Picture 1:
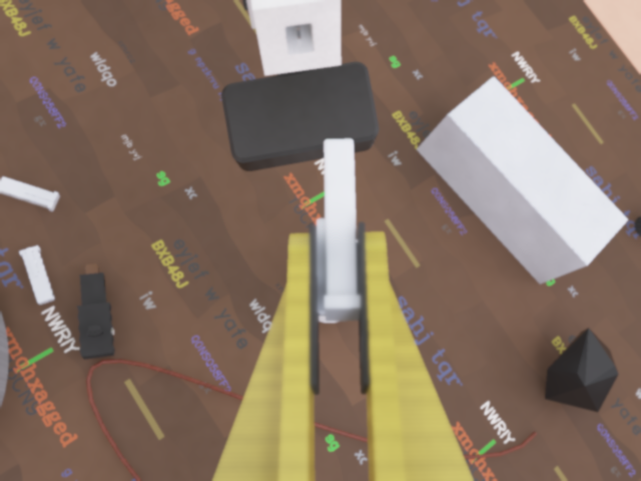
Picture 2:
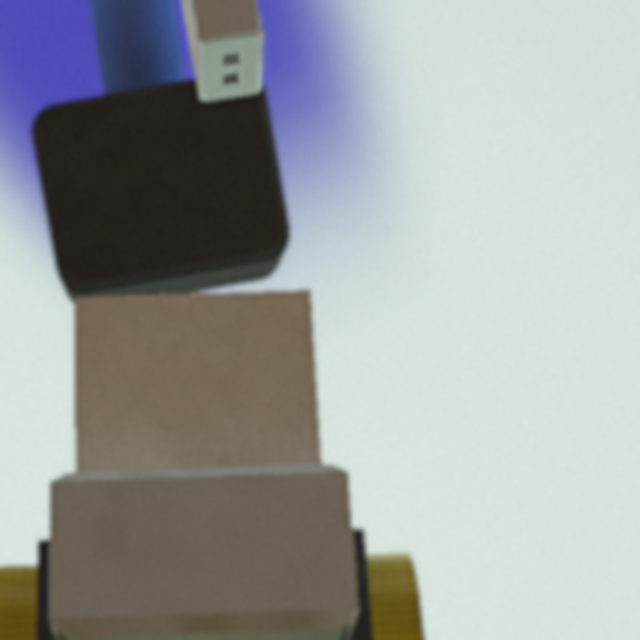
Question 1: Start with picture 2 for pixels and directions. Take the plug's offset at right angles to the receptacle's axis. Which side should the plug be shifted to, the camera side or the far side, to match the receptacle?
The camera side, 0.6 mm.
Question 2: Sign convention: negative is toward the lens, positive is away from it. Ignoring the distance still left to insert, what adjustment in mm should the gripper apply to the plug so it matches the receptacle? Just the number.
-0.6
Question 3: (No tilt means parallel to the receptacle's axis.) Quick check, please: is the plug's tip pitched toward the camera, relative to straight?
No
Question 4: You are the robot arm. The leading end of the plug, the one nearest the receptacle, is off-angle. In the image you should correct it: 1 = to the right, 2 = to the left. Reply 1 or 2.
2
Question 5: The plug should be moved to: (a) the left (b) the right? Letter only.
a
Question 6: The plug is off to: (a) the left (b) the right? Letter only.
b
